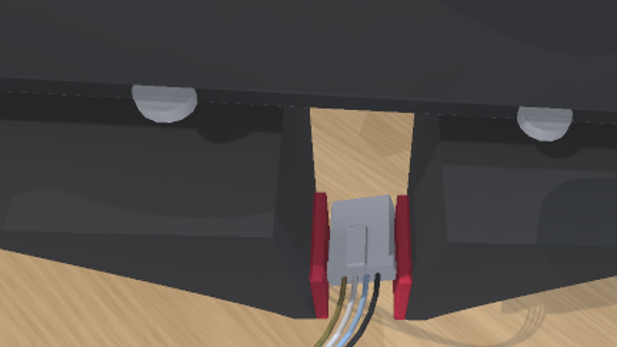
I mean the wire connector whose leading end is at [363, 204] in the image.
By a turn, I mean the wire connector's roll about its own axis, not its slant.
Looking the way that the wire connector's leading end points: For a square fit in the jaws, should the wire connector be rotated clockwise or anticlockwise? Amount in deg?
16.2° clockwise

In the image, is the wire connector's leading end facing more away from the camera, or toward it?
Away
